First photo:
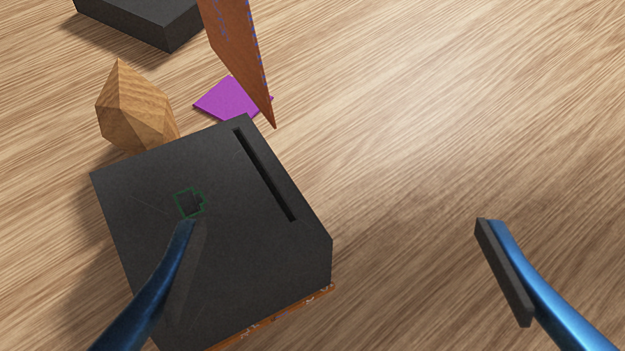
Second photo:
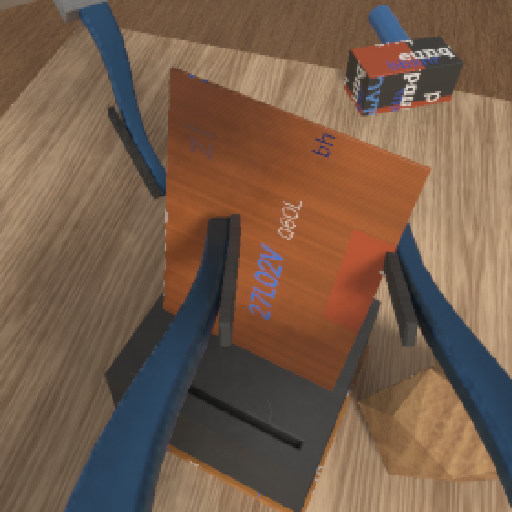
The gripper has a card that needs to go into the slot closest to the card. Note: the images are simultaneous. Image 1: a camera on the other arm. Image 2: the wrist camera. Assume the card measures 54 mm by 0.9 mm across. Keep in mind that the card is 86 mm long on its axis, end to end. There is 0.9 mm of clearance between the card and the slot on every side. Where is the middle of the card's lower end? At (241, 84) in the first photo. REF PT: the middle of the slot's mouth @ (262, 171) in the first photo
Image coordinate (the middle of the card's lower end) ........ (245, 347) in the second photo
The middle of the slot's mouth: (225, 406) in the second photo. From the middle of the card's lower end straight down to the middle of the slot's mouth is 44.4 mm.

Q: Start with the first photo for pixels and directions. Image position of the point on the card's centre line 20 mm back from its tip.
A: (228, 37)
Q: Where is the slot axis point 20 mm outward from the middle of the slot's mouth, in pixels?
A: (257, 139)
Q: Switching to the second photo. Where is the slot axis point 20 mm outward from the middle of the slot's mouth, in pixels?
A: (225, 380)
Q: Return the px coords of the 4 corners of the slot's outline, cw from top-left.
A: (158, 368), (302, 440), (299, 448), (153, 374)
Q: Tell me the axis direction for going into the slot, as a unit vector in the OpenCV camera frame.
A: [-0.06, 0.70, 0.72]
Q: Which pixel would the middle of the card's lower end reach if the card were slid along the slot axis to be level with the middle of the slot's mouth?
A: (242, 410)
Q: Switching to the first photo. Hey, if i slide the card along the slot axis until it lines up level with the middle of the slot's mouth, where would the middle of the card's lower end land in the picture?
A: (253, 163)
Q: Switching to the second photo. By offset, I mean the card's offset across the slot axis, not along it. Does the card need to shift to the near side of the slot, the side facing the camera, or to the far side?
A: far
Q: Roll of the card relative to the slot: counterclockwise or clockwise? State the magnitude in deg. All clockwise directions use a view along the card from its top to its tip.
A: 0.9 degrees counterclockwise
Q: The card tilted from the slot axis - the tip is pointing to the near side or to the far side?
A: near side
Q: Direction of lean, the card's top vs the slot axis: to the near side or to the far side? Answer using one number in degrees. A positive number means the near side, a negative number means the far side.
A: -2.3
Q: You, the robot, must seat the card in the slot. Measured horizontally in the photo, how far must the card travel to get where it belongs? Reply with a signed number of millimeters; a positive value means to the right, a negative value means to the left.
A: -5.7 mm
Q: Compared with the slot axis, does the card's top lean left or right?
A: right
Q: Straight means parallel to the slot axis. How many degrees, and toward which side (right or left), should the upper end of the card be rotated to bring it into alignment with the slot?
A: 5.0° to the left
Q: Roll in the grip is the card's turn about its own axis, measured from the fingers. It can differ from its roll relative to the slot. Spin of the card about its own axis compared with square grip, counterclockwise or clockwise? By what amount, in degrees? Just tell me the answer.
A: 24.0 degrees clockwise
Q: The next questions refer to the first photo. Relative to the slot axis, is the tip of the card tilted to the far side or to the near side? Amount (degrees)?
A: 1.8 degrees to the near side
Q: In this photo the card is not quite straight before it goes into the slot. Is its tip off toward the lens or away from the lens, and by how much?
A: Toward the lens, 1.8°
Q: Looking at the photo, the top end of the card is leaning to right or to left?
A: left
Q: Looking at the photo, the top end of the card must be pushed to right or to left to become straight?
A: right
